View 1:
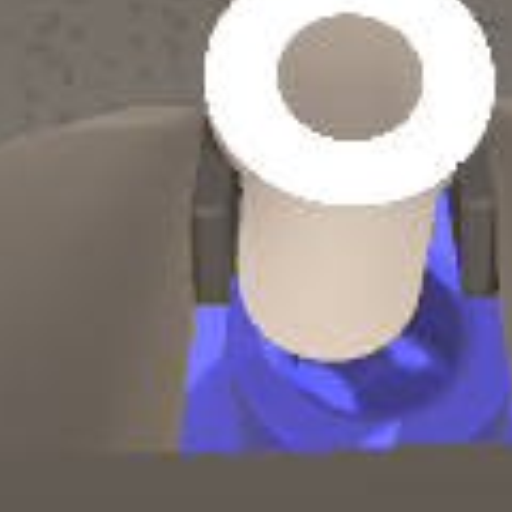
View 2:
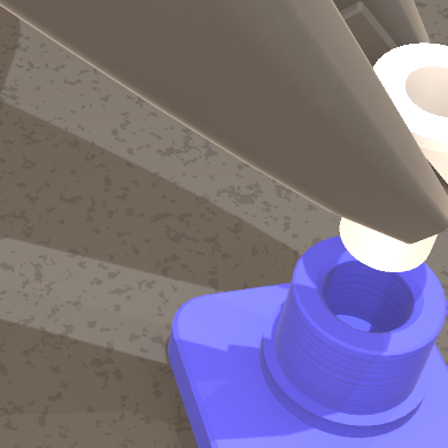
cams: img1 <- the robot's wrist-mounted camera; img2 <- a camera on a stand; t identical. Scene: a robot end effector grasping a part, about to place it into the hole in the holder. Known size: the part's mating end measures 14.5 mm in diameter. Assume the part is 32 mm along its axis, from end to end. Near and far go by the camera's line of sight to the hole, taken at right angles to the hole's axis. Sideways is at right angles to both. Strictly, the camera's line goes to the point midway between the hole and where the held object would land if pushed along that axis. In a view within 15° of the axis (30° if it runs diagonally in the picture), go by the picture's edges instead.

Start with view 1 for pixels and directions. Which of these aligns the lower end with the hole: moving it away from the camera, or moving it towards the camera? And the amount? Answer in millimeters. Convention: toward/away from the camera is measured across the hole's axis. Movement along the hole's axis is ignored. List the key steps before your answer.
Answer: View 1: lower end at [330, 277], hole at [374, 325]
View 2: lower end at [385, 235], hole at [369, 290]
Let g be the gap along the axis, d the offset away from view 1's camera, and s the offset to the right in view 1
s ≈ -3.7 mm
In view 1 it looks 3.8 mm out along the axis: 0.4 g + 0.92 d + 0.02 s = 3.8
In view 2 it looks 9.0 mm out along the axis: 0.67 g + 0.15 d - 0.73 s = 9.0
Solving: g = 9.4 mm, d = 0.1 mm
=> towards, 0.1 mm

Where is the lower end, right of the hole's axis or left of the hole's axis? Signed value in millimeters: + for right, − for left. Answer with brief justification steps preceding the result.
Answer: Lower end at [330, 277], hole at [374, 325]
Gap along the axis ≈ 9.5 mm
Pushed straight in, it lands at [330, 325]
Its miss has a component of 44.2 px left
Scale that way ≈ 12.05 px/mm
Offset = 44.2 / 12.05 = 3.7 mm
=> -3.7

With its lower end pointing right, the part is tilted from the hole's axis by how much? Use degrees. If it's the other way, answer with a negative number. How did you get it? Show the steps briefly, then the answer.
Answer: Lower end at [330, 277]
30 mm back along its center line: [348, 90]
If it were straight, that would be at [328, 92]
The difference has a component of 20.1 px right
At about 14.67 px/mm, that's 20.1 / 14.67 = 1.4 mm
Its tail end leans asin(1.4 / 30) = 3° that way, so its lower end points left
=> -3

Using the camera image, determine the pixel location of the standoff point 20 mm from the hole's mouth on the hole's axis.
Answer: [378, 219]

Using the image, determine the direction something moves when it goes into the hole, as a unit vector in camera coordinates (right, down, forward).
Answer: [-0.05, 0.46, 0.89]

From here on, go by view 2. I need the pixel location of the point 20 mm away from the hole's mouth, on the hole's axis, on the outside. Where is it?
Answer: [400, 206]

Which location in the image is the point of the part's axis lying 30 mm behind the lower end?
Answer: [437, 101]

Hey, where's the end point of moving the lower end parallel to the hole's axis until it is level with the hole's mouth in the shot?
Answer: [371, 273]
